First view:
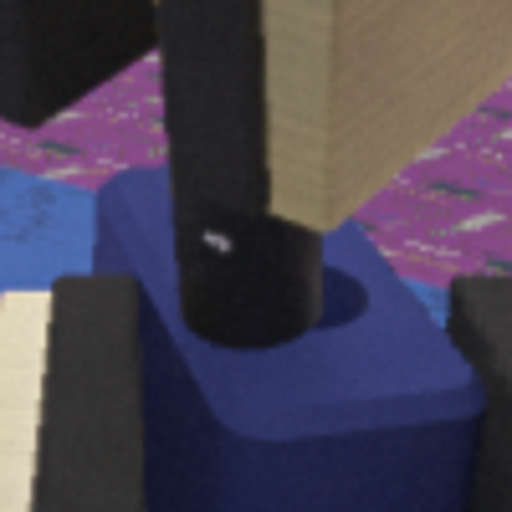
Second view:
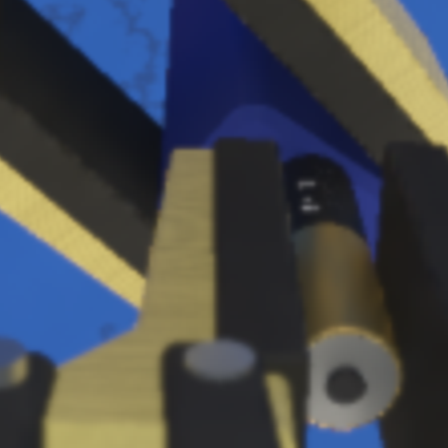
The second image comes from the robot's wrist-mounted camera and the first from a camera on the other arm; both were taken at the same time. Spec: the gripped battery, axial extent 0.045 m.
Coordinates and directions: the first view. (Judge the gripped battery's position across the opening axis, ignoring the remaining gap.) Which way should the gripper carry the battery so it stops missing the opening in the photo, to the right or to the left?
It should carry it to the right.

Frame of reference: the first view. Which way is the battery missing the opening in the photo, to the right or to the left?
It's missing it to the left.

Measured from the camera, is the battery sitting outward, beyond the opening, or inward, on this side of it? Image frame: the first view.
Inward

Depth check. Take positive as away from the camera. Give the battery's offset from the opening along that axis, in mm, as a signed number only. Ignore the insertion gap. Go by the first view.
-4.8

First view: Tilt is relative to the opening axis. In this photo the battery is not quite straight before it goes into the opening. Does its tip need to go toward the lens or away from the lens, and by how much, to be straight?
Toward the lens, 9°

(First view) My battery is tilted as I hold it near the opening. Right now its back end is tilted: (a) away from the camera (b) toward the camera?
b

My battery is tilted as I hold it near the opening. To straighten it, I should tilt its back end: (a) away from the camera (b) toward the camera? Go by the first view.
a

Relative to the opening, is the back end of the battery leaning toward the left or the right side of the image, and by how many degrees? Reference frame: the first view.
Toward the left side, 6 degrees

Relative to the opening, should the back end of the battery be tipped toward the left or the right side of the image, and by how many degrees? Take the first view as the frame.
Toward the right side, 6 degrees
